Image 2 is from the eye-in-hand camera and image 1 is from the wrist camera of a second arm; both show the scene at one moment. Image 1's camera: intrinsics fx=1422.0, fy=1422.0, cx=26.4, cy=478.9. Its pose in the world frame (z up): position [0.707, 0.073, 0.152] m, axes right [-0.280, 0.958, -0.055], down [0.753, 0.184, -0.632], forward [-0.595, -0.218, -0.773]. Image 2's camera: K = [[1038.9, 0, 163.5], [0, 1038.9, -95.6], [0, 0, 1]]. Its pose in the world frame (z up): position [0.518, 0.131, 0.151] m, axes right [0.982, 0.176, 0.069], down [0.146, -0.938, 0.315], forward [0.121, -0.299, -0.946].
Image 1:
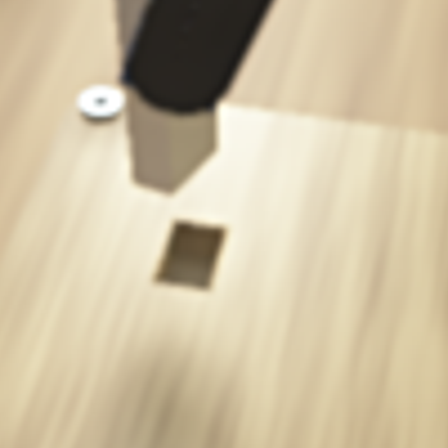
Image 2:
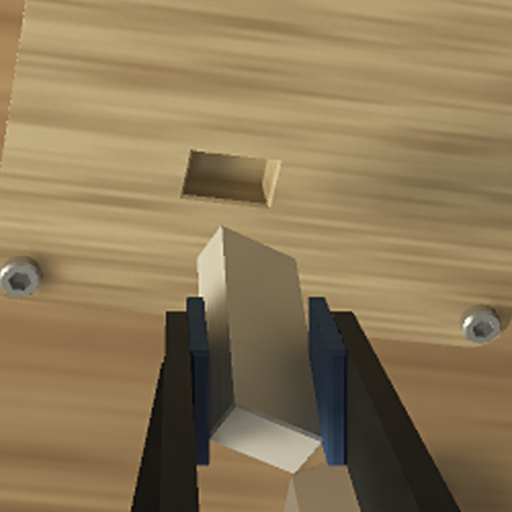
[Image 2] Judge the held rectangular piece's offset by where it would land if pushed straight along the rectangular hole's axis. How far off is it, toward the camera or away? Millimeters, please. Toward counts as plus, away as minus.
-2.6 mm
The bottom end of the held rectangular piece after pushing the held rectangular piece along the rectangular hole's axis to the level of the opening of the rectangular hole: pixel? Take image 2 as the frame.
(232, 193)
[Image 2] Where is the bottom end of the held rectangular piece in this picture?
(246, 256)
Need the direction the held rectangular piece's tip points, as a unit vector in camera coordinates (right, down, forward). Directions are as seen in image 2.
[0.00, -0.40, 0.92]
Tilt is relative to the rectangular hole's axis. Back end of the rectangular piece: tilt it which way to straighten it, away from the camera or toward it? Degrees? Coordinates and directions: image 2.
Toward the camera, 4°
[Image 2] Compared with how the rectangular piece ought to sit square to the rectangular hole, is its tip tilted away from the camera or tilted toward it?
Toward it
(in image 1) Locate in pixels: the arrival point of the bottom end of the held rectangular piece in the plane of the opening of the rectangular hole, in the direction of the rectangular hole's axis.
(173, 254)
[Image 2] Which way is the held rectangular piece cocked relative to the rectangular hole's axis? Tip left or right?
right
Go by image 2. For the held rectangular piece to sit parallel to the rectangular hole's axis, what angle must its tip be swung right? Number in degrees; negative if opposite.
-5
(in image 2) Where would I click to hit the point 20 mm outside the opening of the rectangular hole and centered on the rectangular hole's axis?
(250, 261)
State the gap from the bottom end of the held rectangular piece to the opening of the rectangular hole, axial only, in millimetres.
15.4 mm
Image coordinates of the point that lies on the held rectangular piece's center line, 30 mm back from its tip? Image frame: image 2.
(265, 440)
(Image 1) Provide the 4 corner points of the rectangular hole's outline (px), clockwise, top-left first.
(175, 220), (227, 227), (209, 289), (154, 281)
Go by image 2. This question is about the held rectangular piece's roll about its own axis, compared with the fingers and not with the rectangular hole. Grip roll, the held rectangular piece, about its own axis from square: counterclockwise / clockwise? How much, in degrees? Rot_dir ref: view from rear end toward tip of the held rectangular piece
clockwise, 29°
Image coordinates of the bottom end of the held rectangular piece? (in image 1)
(176, 169)
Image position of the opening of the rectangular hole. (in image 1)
(191, 254)
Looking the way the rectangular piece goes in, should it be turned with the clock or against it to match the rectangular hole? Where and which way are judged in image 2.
Against it
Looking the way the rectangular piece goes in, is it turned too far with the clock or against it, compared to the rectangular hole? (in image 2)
With it
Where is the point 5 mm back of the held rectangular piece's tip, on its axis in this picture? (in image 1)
(174, 137)
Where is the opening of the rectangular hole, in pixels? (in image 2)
(230, 179)
